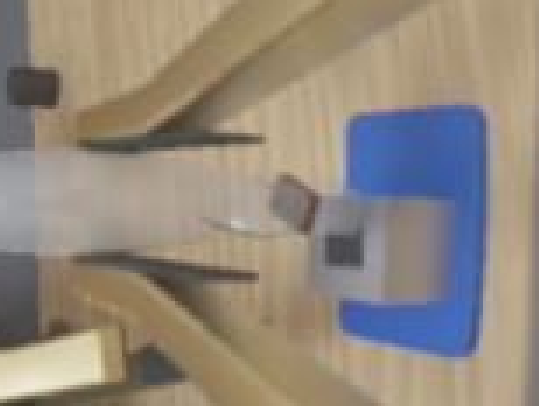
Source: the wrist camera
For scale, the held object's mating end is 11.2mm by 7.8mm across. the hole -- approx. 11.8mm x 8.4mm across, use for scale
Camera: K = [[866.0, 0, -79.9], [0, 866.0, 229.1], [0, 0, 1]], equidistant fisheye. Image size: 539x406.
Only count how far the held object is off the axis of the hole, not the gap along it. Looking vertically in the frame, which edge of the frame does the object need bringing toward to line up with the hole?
The bottom edge
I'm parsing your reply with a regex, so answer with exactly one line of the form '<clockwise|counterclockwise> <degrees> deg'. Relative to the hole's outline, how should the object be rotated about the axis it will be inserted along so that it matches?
counterclockwise 22 deg
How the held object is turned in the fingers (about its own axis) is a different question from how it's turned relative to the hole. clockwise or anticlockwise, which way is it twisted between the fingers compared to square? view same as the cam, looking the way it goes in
clockwise
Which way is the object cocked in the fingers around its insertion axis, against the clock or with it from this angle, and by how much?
With the clock, 22°
